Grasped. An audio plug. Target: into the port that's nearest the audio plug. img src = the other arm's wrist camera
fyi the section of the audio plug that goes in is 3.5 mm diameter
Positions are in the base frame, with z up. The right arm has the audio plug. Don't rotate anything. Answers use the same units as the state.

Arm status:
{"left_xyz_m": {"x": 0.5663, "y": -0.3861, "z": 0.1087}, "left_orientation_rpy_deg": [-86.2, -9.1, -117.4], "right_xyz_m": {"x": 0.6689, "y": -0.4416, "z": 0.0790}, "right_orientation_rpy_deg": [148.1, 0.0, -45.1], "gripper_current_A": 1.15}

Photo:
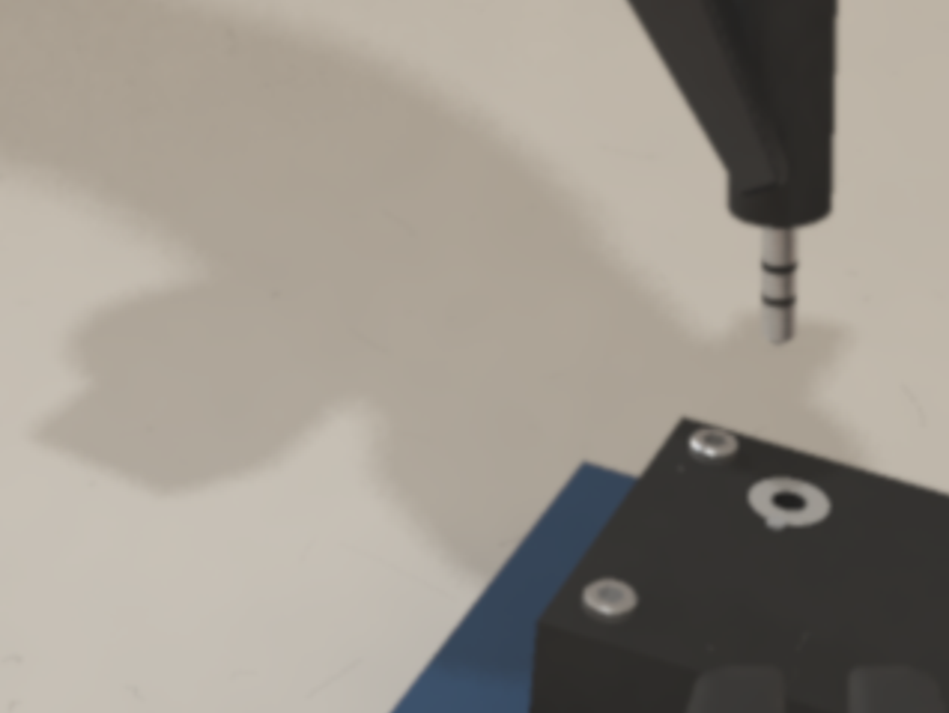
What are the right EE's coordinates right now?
{"x": 0.6689, "y": -0.4416, "z": 0.0790}

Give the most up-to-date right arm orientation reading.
[148.1, 0.0, -45.1]

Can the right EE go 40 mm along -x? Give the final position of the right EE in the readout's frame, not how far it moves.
{"x": 0.6289, "y": -0.4416, "z": 0.0790}
